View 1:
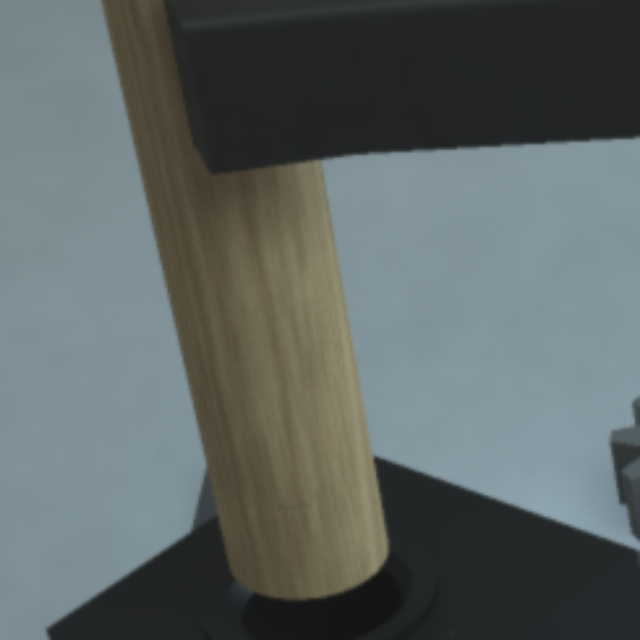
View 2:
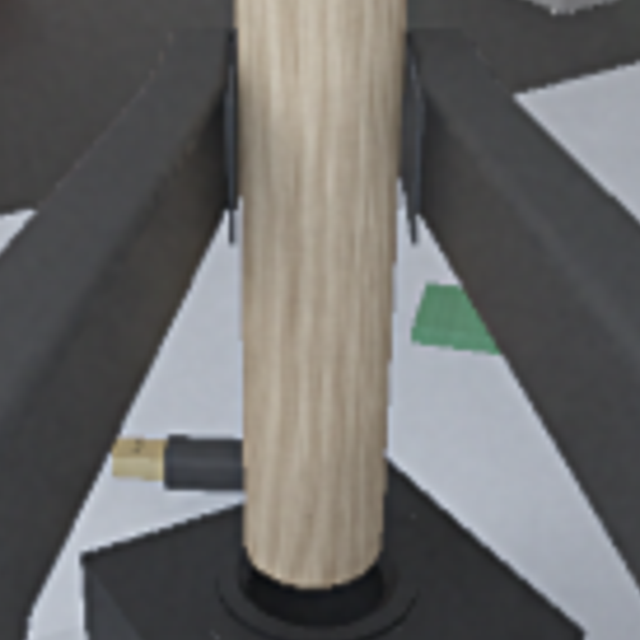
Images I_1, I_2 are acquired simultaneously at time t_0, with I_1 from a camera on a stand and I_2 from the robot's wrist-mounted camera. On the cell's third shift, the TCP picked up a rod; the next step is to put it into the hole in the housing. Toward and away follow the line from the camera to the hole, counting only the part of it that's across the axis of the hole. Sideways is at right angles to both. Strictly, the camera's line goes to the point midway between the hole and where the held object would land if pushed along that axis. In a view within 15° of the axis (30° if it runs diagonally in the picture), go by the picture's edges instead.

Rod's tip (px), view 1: (309, 553)
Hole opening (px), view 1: (318, 593)
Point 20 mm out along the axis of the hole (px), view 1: (286, 468)
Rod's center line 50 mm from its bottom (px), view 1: (241, 213)
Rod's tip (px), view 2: (313, 539)
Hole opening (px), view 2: (317, 573)
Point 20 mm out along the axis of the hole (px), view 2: (323, 475)
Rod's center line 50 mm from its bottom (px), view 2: (318, 268)
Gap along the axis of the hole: 7.1 mm
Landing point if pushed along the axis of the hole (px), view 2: (311, 573)
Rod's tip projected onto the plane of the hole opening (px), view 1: (320, 596)

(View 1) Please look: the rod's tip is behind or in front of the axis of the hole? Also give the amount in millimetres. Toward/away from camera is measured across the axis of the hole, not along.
In front, 0.9 mm

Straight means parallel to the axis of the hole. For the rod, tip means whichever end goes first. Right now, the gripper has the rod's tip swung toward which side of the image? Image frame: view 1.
Left
